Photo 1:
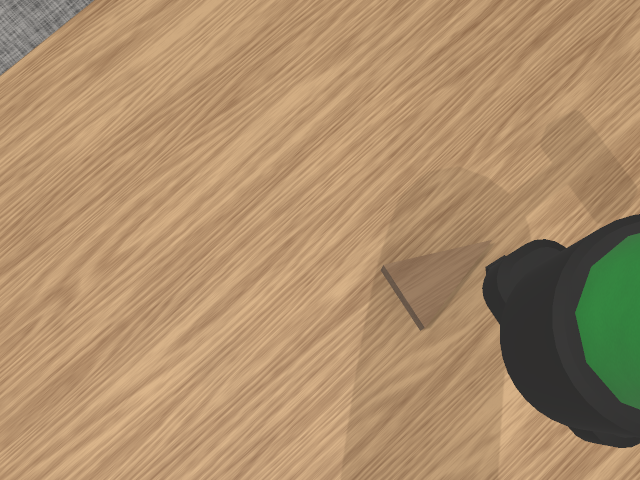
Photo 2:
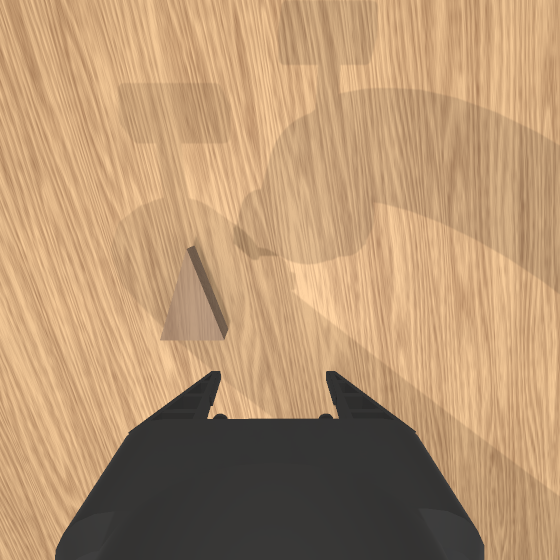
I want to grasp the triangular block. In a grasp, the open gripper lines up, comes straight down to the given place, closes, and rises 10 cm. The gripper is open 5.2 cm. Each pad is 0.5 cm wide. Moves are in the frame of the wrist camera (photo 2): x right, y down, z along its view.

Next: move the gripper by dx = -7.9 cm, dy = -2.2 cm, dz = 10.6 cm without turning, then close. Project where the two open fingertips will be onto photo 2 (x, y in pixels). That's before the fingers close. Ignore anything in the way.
[149, 310] and [212, 310]

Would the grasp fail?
Yes

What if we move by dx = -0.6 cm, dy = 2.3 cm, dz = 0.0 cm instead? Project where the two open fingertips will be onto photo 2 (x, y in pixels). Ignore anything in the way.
[209, 422] and [314, 422]

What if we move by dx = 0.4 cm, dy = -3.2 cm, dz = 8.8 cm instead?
[247, 299] and [314, 299]

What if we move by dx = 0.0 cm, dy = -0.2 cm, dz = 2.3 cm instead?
[228, 359] and [320, 359]

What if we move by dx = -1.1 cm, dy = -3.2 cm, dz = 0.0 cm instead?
[198, 310] and [303, 311]

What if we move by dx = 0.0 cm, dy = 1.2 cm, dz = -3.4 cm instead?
[204, 432] and [338, 431]

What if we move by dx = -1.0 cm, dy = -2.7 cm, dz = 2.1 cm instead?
[209, 315] and [302, 315]

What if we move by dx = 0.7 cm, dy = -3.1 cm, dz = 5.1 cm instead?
[246, 305] and [325, 305]

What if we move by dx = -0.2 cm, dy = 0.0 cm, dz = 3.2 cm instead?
[227, 359] and [315, 359]
